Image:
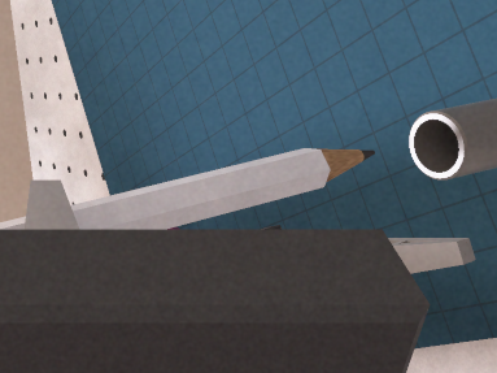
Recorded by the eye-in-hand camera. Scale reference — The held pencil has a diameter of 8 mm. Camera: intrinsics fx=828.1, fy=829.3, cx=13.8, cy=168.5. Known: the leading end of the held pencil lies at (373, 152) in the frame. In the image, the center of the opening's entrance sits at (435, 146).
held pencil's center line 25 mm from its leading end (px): (263, 180)
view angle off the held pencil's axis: 48 degrees
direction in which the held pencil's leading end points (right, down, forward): [0.92, -0.21, 0.33]
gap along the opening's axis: 5 mm
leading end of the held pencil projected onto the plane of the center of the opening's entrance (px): (395, 147)
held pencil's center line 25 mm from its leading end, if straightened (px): (264, 175)
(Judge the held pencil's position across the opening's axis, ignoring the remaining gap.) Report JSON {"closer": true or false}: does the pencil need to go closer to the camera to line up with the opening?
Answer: {"closer": true}
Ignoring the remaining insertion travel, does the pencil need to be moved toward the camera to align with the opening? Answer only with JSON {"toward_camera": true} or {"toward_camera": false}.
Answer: {"toward_camera": true}
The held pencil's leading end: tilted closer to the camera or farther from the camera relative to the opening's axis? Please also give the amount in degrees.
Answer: 1 degree closer
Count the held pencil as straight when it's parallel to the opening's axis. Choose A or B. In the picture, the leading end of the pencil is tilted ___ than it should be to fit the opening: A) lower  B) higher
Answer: B
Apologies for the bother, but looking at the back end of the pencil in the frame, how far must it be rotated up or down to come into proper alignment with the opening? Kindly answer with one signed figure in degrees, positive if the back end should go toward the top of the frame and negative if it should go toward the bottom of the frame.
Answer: +2°
